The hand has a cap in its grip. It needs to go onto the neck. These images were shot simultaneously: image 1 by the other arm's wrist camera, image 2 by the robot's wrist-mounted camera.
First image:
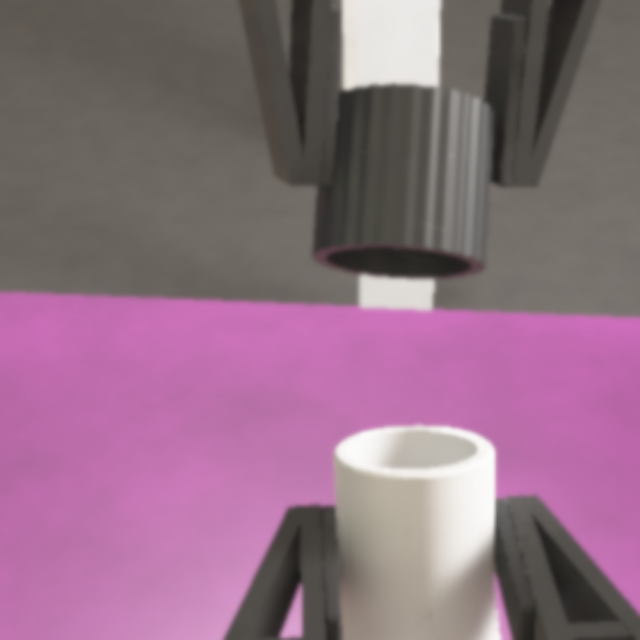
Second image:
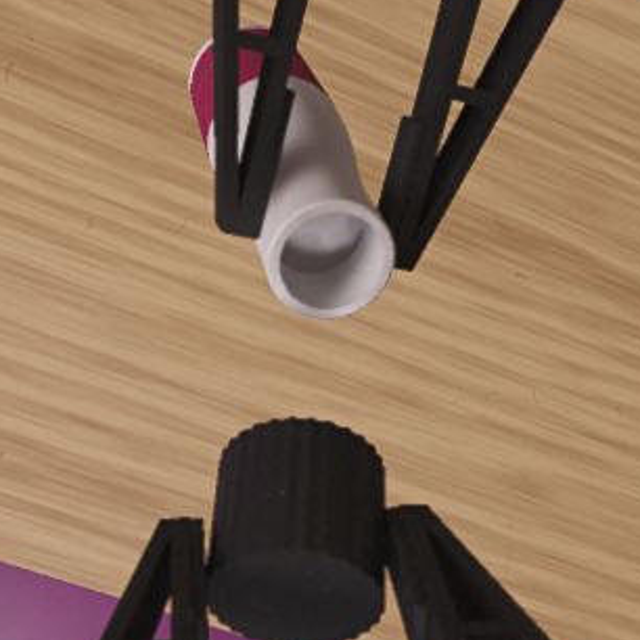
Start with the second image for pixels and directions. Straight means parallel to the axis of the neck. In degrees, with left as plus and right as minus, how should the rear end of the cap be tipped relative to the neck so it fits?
-16.8°
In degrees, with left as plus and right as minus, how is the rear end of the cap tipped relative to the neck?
+16.8°
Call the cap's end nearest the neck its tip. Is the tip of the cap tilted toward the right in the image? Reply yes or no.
yes
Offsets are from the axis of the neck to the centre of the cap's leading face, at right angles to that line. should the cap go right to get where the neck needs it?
yes
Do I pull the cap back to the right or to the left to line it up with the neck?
right
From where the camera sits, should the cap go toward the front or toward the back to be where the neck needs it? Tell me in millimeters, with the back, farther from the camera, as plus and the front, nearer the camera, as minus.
-19 mm
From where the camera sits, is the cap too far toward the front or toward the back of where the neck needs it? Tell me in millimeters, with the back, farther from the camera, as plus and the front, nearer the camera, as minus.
+19 mm
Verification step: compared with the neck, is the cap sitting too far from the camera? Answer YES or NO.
YES
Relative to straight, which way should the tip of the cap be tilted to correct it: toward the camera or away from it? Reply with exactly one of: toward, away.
away
